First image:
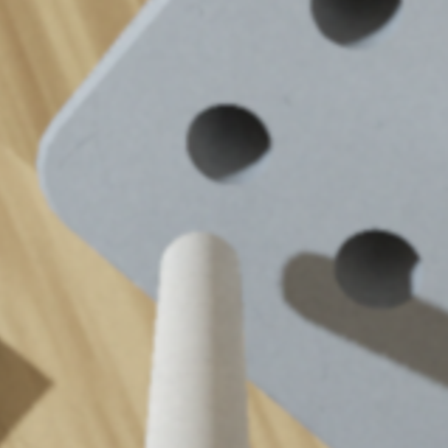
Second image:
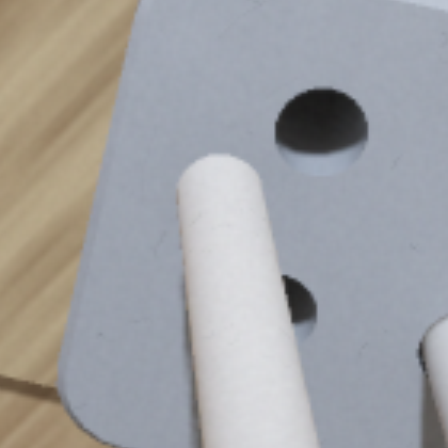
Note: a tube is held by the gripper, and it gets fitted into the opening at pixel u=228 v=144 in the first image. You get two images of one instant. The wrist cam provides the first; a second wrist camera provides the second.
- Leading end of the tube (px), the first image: (201, 264)
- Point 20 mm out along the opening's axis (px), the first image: (197, 222)
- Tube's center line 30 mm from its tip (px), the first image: (198, 427)
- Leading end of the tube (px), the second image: (218, 188)
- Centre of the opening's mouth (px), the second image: (321, 132)
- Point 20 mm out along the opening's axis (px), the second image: (335, 207)
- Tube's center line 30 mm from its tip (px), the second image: (248, 375)
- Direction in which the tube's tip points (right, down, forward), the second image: [-0.08, -0.30, 0.95]
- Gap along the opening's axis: 7.5 mm
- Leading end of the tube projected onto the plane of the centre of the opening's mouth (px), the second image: (219, 161)
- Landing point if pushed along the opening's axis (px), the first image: (212, 233)
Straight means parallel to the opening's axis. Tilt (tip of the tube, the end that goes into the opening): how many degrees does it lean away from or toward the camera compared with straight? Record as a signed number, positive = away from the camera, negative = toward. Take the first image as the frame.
4.0°
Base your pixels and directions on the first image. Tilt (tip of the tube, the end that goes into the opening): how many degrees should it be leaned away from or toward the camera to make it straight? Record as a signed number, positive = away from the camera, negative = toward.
-4.0°
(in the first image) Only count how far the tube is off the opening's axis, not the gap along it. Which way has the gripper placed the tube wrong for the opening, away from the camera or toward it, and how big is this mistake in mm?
Away from the camera, 10.3 mm.
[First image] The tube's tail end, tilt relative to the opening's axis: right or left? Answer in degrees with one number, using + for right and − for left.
8.0
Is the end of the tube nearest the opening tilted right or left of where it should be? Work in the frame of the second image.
left
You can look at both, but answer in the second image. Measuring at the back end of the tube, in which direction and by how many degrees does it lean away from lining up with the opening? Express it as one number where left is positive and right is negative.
-4.3°
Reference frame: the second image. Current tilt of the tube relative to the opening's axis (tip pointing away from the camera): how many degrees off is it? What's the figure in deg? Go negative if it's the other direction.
-7.9
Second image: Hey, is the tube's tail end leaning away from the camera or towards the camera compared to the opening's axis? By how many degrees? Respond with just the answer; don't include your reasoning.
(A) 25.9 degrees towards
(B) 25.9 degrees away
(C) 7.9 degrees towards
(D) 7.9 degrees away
D
